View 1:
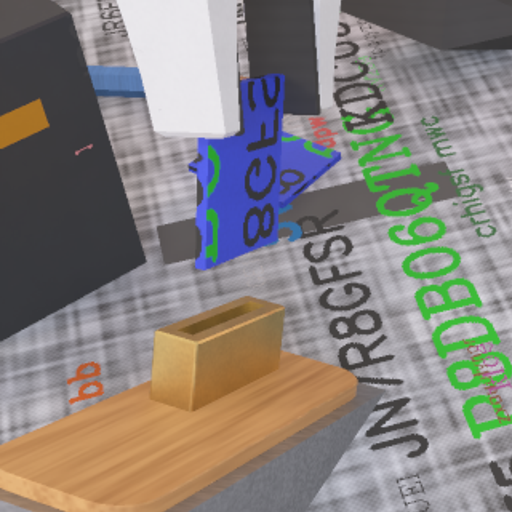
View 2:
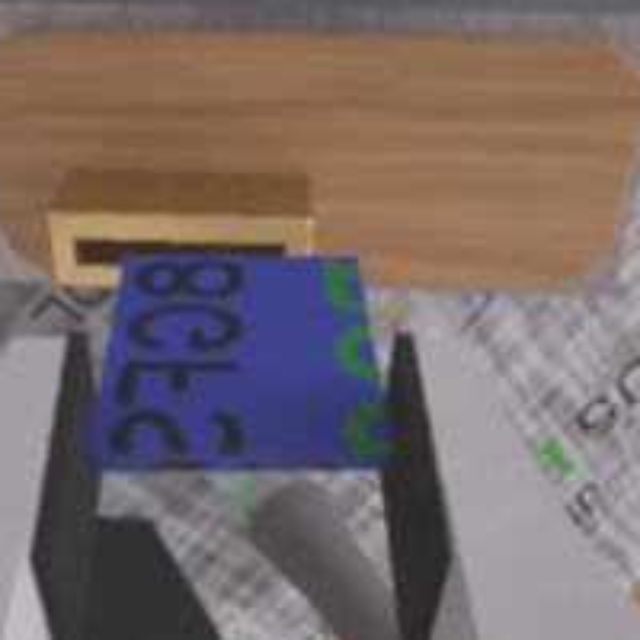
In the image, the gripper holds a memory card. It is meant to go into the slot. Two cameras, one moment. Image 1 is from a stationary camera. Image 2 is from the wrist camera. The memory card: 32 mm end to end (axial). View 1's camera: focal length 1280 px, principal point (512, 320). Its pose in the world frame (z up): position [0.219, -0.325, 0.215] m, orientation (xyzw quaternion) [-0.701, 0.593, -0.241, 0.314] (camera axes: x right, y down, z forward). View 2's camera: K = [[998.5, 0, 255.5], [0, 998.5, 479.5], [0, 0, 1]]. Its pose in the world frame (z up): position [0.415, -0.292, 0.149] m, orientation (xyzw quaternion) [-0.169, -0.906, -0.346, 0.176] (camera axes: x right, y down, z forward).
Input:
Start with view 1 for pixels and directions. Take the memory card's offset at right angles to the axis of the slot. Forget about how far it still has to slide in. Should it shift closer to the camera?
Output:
No

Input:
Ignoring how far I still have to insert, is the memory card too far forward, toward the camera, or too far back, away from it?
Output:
It's too far forward.

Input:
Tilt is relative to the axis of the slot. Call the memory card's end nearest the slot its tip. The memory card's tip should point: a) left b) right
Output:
a

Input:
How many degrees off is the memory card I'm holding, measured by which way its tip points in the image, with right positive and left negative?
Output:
3°

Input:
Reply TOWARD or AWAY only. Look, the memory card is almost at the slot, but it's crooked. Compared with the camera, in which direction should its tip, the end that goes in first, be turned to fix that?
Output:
TOWARD
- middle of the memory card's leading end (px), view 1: (238, 254)
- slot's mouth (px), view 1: (223, 317)
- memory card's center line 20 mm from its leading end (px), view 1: (241, 147)
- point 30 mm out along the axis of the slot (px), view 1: (236, 167)
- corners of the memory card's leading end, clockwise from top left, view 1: (195, 268), (268, 239), (277, 241), (205, 271)
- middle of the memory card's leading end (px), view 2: (240, 264)
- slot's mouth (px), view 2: (179, 254)
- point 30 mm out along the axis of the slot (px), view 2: (148, 394)
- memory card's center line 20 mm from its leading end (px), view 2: (241, 375)
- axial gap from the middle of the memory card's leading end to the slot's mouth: 16 mm
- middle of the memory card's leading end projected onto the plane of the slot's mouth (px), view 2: (248, 200)
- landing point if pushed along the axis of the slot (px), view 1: (230, 336)
